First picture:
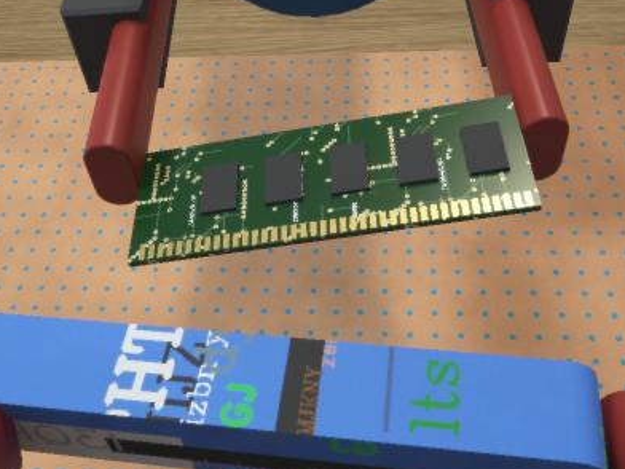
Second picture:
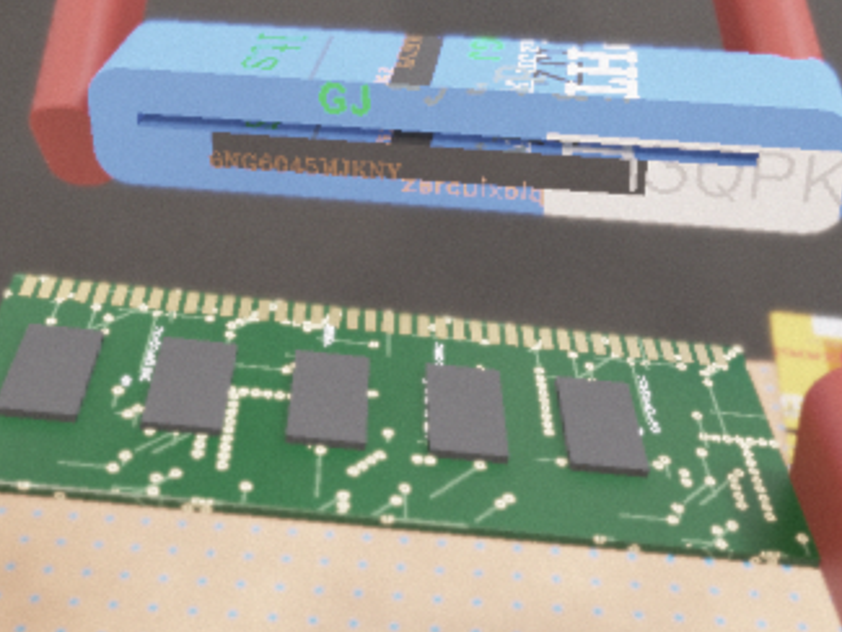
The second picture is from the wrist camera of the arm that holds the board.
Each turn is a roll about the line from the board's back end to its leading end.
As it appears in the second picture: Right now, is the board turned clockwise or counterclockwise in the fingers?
clockwise
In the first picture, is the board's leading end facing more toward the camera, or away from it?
toward
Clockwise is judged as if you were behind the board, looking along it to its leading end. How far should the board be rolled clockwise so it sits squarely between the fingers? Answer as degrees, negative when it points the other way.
-8
